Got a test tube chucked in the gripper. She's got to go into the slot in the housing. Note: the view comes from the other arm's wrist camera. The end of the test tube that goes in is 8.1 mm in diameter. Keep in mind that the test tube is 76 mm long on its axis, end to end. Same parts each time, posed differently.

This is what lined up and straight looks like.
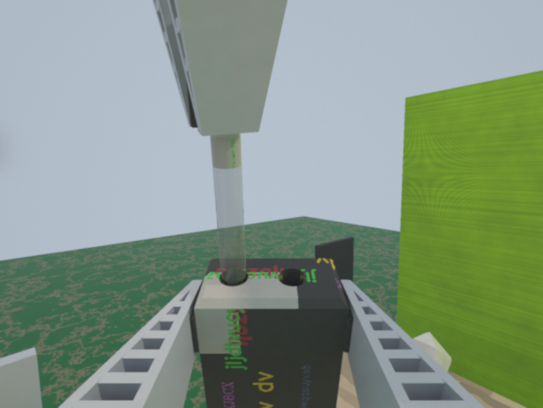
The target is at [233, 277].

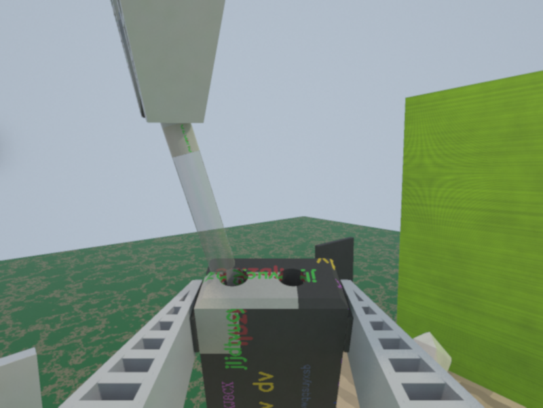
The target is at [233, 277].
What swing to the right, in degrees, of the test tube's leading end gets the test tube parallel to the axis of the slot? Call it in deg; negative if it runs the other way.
-13.0
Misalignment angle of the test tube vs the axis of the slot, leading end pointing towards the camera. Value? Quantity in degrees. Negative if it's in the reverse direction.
11.7
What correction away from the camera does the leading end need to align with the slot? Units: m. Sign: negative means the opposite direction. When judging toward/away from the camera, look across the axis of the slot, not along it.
0.0007
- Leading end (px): [223, 268]
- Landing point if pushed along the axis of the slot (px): [224, 279]

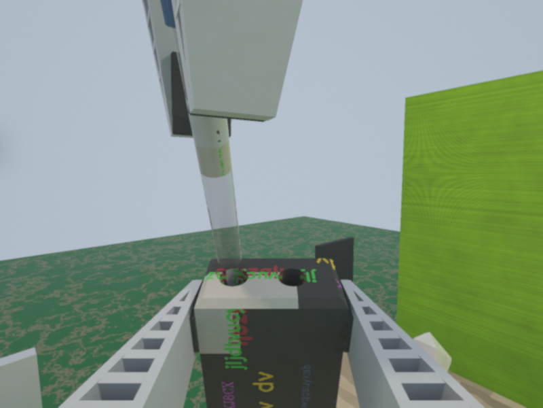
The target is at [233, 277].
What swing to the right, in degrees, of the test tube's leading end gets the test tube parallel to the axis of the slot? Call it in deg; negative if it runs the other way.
-3.0
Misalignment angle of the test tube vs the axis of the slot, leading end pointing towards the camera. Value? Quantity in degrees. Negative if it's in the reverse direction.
-18.9
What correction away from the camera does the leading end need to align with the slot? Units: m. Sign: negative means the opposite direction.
-0.0049
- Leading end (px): [229, 259]
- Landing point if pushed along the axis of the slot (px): [230, 268]

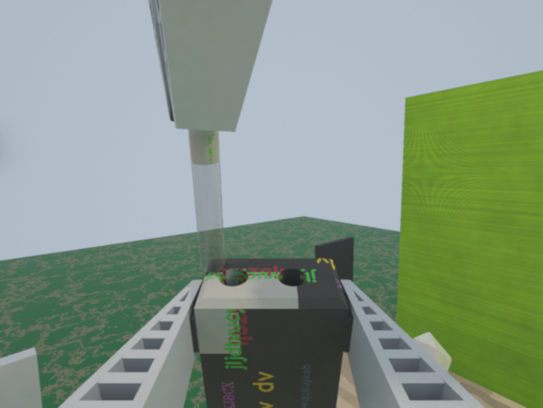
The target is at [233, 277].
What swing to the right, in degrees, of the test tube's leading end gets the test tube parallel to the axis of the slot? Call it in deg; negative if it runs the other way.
1.1
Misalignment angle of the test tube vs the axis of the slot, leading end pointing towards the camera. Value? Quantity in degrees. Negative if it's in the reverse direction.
-4.1
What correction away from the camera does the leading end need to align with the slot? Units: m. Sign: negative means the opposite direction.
-0.0059
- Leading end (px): [212, 265]
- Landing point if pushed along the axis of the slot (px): [213, 269]

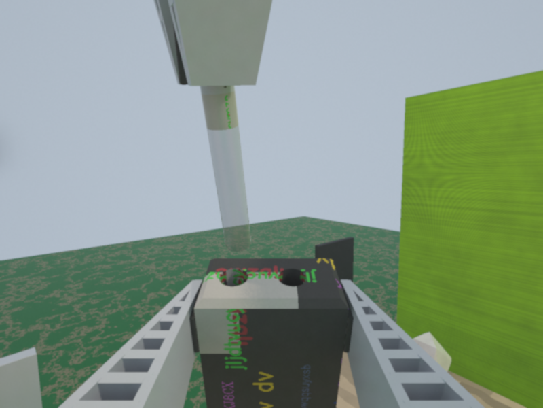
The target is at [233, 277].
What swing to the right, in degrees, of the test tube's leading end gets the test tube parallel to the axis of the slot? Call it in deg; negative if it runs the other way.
-4.0
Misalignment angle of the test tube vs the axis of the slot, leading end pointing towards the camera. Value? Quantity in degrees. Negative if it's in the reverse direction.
-5.2
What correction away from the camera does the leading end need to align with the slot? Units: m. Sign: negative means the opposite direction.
-0.0006
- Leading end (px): [238, 244]
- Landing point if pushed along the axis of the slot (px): [240, 275]

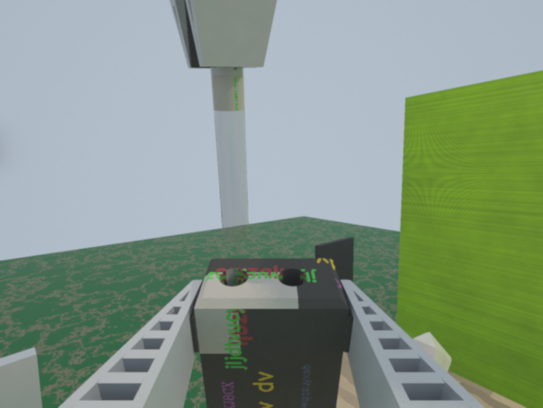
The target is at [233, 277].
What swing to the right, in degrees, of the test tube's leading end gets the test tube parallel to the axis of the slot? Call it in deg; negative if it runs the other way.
0.0
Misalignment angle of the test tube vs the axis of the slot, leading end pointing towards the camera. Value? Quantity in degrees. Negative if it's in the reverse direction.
0.2
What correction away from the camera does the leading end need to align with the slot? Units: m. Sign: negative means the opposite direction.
-0.0003
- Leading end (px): [235, 235]
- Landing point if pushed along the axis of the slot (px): [238, 276]

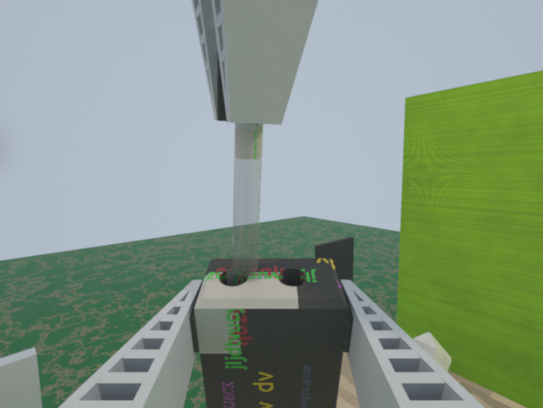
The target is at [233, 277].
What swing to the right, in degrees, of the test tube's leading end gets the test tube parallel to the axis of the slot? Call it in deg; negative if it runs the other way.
3.8
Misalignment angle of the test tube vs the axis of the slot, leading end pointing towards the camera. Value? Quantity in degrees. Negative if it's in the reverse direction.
6.1
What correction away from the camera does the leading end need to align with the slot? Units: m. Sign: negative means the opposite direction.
-0.0009
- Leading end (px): [244, 270]
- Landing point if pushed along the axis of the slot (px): [244, 274]

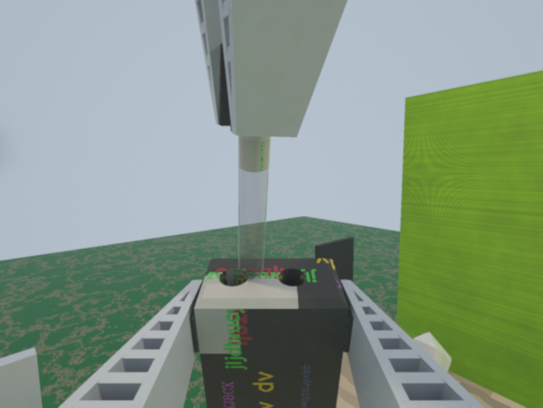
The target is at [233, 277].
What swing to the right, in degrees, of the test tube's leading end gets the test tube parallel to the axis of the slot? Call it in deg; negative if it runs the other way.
2.2
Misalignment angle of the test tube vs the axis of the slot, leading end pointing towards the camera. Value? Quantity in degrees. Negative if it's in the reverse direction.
-8.5
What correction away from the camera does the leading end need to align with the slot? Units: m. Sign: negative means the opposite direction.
-0.0009
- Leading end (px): [251, 269]
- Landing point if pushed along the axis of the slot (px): [251, 274]
